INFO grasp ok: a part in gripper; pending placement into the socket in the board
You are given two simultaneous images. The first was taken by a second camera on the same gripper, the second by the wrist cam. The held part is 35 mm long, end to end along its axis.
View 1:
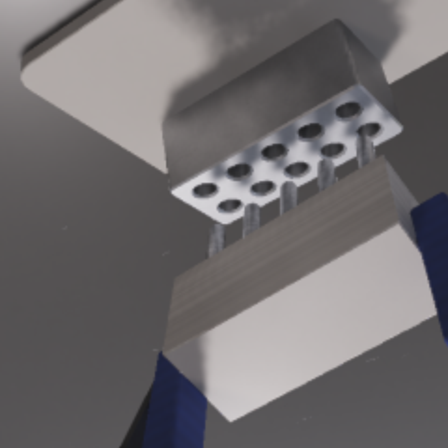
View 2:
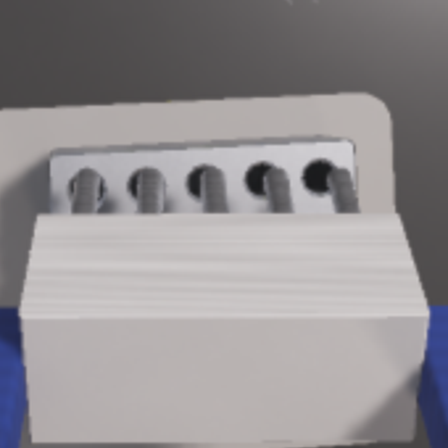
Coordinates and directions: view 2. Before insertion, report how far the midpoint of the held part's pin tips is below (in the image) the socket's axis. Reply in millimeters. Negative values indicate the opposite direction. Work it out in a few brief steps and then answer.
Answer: Leading end at (213, 204), socket at (206, 213)
Gap along the axis ≈ 8.7 mm
Pushed straight in, it lands at (204, 199)
Its miss has a component of 14.2 px toward the top of the picture
Scale that way ≈ 7.33 px/mm
Offset = 14.2 / 7.33 = 1.9 mm
Final answer: -1.9
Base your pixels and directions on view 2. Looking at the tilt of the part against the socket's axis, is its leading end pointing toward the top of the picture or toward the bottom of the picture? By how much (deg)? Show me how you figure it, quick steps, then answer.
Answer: Leading end at (213, 204)
30 mm back along its center line: (221, 352)
If it were straight, that would be at (250, 230)
The difference has a component of 126.7 px toward the bottom of the picture
At about 9.47 px/mm, that's 126.7 / 9.47 = 13.4 mm
Its back end leans asin(13.4 / 30) = 27° that way, so its leading end points toward the top of the picture
Final answer: 27° up
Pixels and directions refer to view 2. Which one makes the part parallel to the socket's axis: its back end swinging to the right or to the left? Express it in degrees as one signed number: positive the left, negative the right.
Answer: -5
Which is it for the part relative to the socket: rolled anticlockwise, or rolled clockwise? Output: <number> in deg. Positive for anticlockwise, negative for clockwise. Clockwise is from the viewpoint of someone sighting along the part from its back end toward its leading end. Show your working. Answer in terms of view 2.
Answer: Across its leading end, its midline runs from (77, 205) to (348, 204)
Matched to the socket, that would run from (77, 207) to (348, 201)
So it's rolled about 1° clockwise
Final answer: -1
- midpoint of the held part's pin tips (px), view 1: (301, 203)
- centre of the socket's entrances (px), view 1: (286, 161)
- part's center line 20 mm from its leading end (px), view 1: (305, 269)
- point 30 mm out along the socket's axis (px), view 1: (319, 306)
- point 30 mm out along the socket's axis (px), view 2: (239, 239)
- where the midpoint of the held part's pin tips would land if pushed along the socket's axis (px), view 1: (292, 165)
